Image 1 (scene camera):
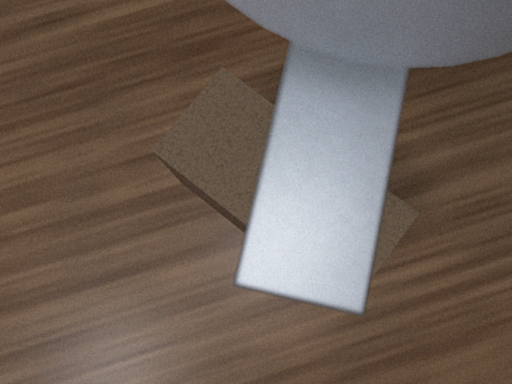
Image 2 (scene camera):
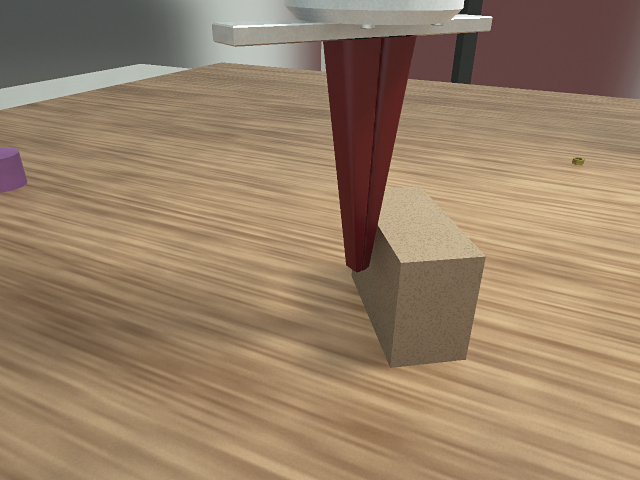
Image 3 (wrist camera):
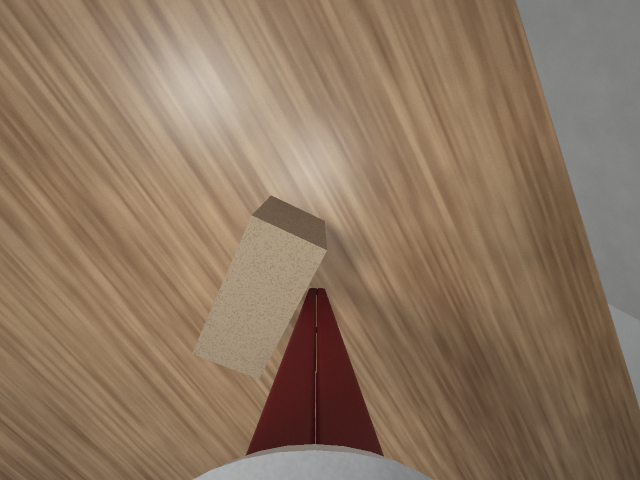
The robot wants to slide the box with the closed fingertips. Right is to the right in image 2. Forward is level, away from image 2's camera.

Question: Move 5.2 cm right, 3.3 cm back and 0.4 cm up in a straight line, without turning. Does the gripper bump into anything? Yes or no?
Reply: Yes
